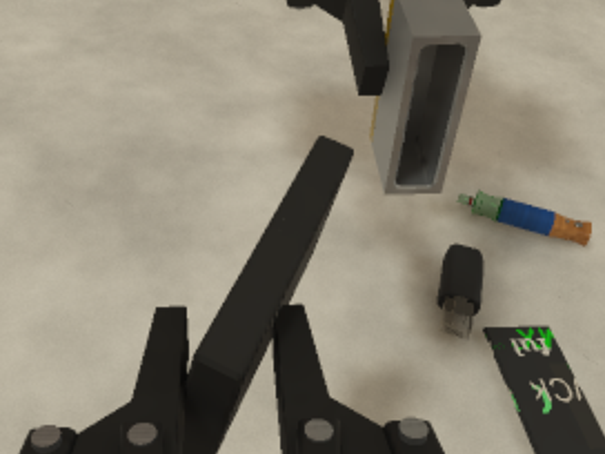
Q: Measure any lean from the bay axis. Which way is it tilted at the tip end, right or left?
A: right

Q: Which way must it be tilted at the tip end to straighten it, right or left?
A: left

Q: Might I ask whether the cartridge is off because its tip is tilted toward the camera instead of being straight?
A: No

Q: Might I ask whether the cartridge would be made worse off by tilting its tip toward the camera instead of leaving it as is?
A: No

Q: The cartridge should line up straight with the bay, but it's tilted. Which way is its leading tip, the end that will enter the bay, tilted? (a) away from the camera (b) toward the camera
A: a

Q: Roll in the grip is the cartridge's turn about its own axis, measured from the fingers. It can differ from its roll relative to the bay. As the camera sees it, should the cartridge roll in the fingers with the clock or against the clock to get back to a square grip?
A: against the clock

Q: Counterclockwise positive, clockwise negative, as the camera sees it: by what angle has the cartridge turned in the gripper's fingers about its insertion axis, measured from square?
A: -12°

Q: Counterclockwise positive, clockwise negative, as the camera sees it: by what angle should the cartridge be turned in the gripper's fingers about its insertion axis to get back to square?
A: 12°

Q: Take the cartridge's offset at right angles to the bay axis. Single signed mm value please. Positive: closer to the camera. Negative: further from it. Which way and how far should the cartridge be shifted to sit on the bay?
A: 10.3

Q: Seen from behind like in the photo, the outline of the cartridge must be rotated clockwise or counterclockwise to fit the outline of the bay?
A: counterclockwise

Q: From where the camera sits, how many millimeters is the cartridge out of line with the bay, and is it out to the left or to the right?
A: 31.8 mm, to the left

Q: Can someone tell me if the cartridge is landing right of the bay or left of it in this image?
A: It's landing left of it.

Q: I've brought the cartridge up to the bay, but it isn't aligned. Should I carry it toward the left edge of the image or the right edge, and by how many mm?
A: The right edge, 31.8 mm
